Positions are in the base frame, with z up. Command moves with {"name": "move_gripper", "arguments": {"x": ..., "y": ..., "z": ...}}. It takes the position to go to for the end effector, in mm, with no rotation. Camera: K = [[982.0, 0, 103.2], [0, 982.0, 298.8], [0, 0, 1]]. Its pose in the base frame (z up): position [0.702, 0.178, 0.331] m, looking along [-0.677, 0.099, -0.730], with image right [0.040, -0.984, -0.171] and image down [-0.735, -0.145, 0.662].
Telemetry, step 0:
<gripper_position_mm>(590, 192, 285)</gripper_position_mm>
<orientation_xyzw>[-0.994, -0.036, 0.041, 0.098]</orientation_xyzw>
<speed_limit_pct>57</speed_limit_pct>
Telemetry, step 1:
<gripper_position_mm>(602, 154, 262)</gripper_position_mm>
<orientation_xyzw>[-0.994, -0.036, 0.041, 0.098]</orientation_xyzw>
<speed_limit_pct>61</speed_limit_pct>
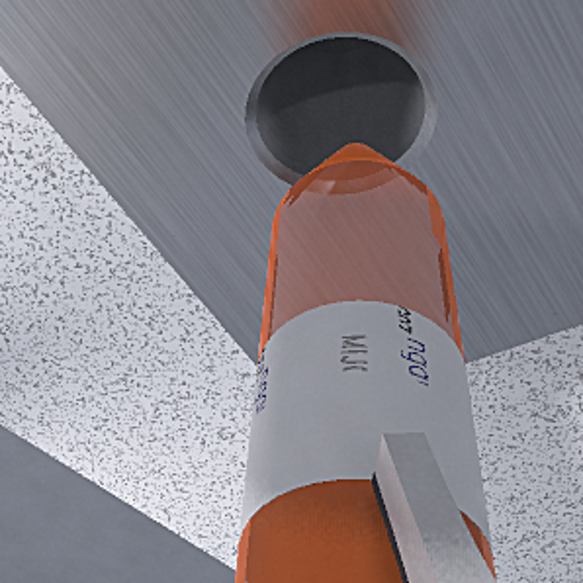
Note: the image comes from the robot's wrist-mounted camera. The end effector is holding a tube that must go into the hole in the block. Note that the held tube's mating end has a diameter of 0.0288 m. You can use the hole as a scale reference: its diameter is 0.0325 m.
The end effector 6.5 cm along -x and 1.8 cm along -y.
{"name": "move_gripper", "arguments": {"x": 537, "y": 136, "z": 262}}
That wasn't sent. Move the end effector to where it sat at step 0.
{"name": "move_gripper", "arguments": {"x": 590, "y": 192, "z": 285}}
